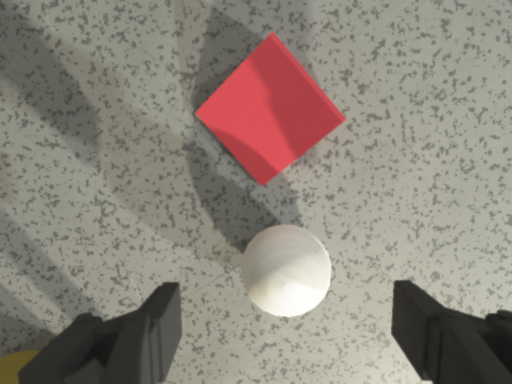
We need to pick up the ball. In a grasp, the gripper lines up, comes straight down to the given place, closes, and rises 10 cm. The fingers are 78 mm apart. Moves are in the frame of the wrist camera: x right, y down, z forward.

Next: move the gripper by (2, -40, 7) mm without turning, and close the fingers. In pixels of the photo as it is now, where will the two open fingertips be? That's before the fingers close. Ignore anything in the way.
(191, 200) and (391, 198)

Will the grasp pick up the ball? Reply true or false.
false
